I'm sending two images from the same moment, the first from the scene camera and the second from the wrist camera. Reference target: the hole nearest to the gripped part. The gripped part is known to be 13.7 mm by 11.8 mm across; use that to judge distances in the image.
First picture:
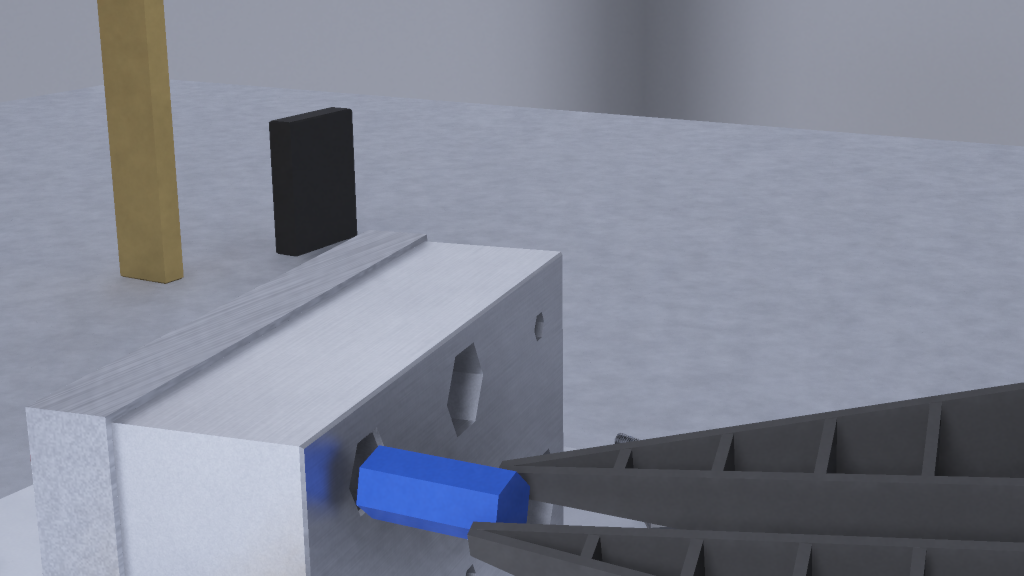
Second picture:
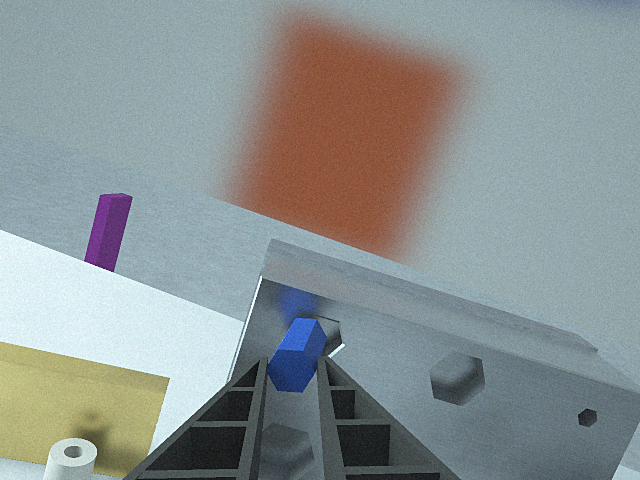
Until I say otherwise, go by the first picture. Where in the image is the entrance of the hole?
[368, 471]
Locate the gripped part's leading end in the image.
[375, 481]
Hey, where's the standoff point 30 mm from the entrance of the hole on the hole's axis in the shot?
[519, 491]
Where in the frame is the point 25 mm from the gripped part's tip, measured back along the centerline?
[495, 506]
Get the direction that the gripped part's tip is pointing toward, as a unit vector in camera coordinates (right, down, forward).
[-0.88, -0.11, 0.46]
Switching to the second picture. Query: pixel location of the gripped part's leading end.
[306, 336]
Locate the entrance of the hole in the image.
[321, 337]
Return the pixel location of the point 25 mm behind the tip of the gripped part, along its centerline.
[292, 365]
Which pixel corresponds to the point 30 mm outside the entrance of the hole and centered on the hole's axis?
[322, 379]
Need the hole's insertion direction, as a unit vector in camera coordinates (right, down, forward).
[-0.02, -0.19, 0.98]
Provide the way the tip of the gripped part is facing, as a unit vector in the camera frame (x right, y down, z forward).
[0.11, -0.15, 0.98]
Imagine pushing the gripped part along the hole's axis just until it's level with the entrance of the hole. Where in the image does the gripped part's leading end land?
[306, 331]
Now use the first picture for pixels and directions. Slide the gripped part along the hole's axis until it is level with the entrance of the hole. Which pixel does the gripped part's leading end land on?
[356, 479]
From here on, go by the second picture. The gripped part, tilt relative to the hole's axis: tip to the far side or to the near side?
Far side
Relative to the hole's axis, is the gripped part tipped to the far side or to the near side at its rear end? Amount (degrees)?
Near side, 3°
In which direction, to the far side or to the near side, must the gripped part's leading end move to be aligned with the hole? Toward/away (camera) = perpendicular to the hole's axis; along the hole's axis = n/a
Far side
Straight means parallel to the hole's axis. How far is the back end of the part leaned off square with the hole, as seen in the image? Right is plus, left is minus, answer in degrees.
-8°
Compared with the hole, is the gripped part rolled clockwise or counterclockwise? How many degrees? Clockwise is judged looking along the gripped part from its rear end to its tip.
Counterclockwise, 17°
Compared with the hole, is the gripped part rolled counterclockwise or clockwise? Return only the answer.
Counterclockwise
